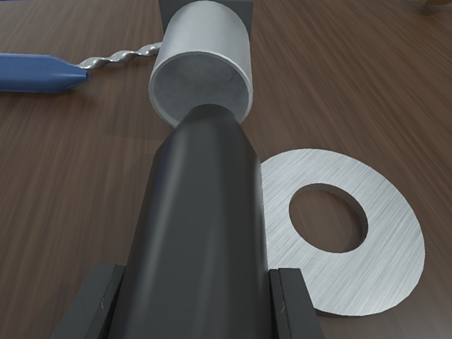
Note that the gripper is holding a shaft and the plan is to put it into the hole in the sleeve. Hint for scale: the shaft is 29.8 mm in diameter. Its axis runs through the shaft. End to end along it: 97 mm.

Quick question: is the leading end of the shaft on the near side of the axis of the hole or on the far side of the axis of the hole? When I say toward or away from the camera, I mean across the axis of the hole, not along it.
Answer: far side
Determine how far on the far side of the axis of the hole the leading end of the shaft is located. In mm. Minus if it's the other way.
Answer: 2.5
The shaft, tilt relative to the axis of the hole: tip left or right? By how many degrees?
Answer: 0°
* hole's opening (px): [201, 100]
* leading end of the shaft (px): [211, 126]
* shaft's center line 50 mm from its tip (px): [196, 293]
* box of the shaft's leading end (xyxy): [183, 103, 238, 144]
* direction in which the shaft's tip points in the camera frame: [0.03, -0.79, 0.61]
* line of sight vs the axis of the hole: 38°
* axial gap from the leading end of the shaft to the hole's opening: 9.2 mm
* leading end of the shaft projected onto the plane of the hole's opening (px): [212, 107]
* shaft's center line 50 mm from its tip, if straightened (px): [198, 293]
